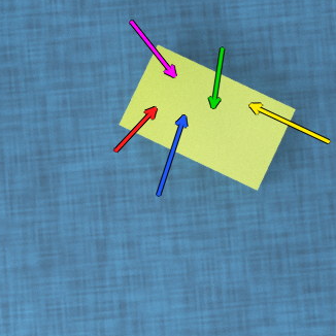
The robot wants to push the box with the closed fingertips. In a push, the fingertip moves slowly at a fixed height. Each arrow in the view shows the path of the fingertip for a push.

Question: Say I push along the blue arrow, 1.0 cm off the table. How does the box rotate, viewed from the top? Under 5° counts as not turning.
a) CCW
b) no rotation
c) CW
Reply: c

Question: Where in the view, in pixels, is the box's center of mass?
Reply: (209, 119)

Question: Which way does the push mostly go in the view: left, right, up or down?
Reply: up

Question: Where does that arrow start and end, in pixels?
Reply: From (158, 194) to (184, 116)
